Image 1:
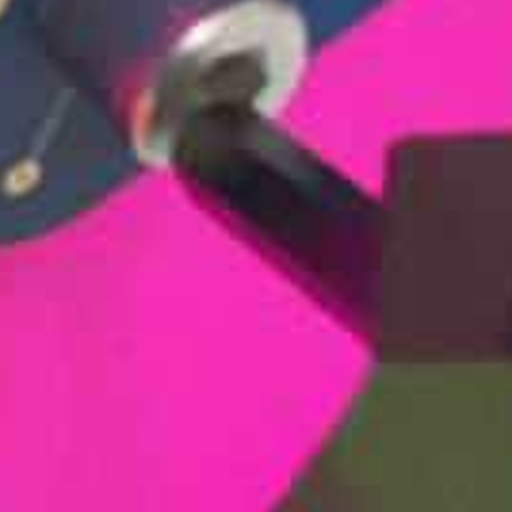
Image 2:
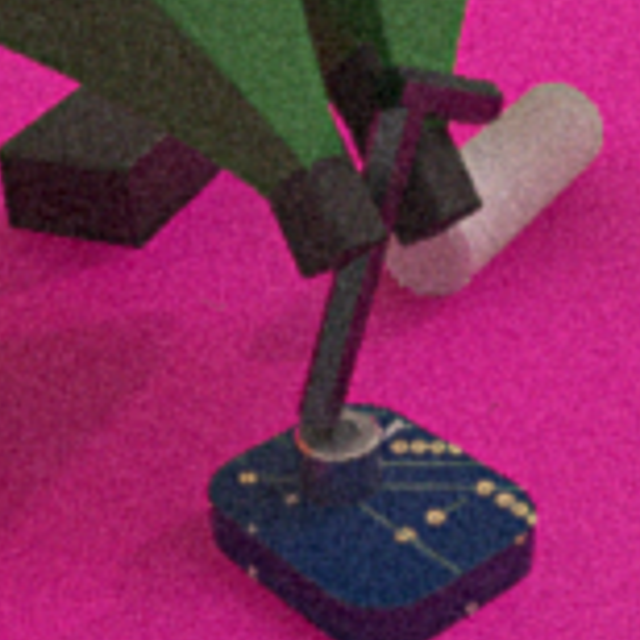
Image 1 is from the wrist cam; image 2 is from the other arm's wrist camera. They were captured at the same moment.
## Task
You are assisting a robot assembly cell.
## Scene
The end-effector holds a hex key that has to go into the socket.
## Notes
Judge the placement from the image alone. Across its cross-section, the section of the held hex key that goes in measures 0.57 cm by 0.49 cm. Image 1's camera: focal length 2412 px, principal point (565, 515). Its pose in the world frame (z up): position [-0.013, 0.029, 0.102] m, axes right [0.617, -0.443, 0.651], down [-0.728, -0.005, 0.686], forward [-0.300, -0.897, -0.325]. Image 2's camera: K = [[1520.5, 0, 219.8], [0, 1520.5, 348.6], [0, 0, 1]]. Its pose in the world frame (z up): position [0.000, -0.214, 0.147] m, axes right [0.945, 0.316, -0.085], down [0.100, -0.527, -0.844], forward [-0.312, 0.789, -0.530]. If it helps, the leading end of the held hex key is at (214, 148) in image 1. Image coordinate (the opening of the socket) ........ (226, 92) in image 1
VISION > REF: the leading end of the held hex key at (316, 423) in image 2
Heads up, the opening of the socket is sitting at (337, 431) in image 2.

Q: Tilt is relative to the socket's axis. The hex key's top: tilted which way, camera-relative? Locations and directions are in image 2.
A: Away from the camera.
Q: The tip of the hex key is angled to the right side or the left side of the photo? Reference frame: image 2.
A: It is angled to the left side.
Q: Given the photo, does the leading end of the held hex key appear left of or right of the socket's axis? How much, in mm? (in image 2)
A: Left, 2.5 mm
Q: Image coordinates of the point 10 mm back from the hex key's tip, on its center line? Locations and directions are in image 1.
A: (317, 229)
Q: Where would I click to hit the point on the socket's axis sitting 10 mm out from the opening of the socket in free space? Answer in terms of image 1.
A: (354, 226)
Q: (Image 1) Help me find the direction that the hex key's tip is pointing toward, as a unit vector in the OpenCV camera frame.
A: [-0.57, -0.47, 0.67]
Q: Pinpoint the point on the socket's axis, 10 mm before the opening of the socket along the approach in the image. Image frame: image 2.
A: (333, 362)
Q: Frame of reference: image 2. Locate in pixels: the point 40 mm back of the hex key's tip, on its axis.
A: (403, 101)
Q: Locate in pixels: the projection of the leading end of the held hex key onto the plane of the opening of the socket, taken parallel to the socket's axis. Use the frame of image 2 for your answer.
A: (316, 430)
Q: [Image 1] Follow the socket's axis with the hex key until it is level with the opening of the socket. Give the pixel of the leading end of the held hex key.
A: (200, 133)
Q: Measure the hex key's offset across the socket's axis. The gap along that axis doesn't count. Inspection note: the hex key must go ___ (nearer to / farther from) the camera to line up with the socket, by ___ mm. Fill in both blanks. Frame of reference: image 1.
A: Nearer to, 1.1 mm
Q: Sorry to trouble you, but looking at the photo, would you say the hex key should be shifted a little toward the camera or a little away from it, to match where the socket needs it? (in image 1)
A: toward
